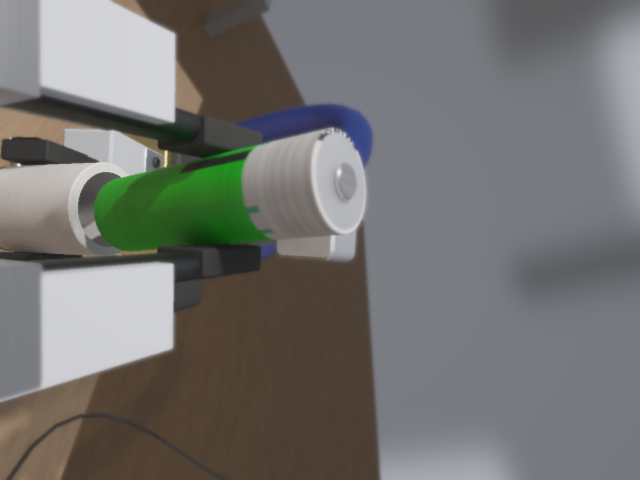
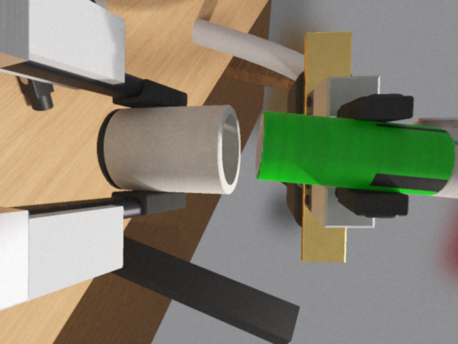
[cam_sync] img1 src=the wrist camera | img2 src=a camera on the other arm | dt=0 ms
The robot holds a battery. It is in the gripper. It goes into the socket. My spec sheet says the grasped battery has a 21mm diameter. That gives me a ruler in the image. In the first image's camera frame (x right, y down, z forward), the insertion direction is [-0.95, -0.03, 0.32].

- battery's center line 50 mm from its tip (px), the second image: (420, 160)
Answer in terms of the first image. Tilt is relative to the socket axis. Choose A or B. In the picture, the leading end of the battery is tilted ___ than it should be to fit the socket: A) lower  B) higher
A
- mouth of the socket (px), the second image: (231, 150)
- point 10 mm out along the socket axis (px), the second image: (263, 150)
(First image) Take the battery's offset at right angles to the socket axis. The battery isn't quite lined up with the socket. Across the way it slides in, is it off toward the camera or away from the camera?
toward
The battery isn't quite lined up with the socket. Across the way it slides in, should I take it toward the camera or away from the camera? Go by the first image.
away
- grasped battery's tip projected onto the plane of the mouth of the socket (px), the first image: (105, 214)
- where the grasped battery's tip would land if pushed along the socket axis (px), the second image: (232, 145)
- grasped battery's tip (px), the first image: (129, 214)
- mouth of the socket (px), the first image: (109, 209)
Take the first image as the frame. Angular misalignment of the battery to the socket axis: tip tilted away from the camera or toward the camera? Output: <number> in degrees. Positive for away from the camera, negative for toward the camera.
14
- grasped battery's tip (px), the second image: (259, 145)
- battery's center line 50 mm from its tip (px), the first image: (264, 193)
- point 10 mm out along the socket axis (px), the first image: (137, 209)
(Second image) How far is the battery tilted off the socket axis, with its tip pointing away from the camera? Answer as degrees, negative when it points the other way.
-14
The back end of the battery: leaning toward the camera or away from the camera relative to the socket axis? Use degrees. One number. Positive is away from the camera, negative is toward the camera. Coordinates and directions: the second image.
14
